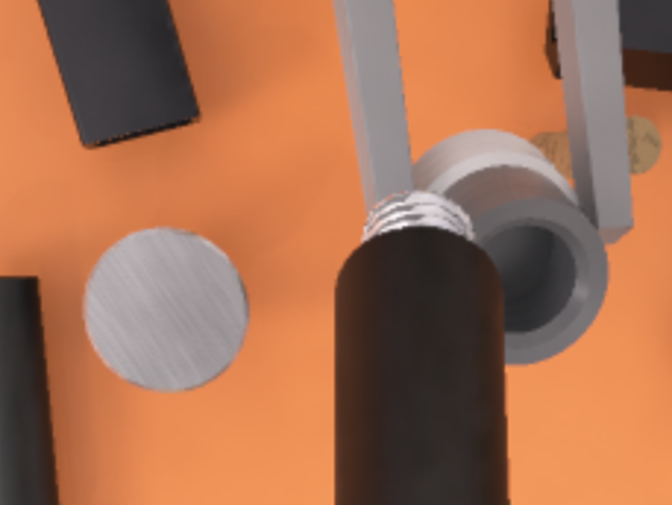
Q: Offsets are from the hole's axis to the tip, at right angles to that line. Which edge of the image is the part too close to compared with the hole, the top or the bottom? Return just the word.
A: top

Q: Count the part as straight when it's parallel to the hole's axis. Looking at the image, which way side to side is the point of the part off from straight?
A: Right

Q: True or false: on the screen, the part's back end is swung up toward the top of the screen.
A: False

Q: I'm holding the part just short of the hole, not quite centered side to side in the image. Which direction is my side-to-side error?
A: Leftward.

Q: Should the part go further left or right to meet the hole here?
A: right
